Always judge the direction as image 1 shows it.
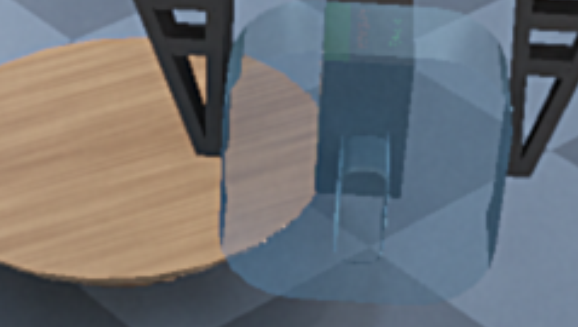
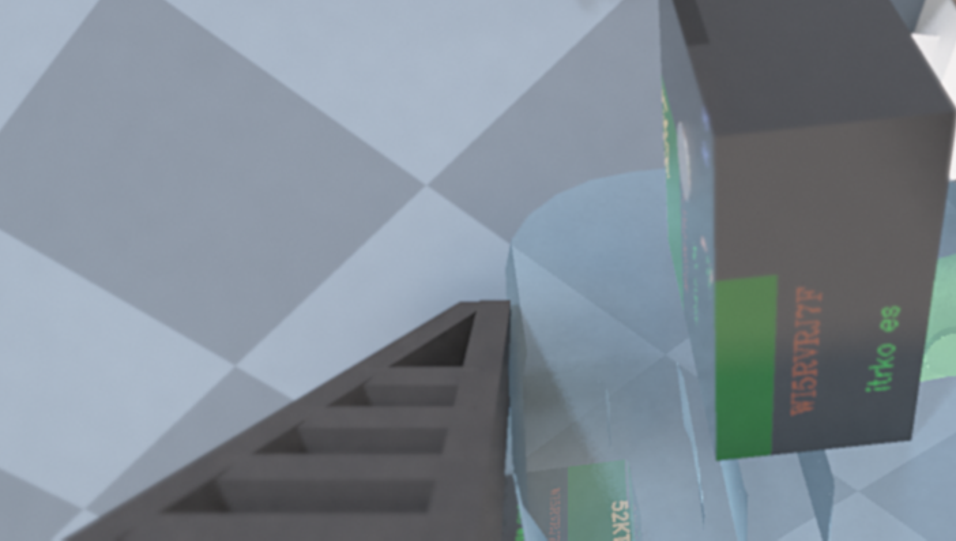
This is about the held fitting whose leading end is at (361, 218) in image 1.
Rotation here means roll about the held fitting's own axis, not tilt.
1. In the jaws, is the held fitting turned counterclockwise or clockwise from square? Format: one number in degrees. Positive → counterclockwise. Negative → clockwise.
-3
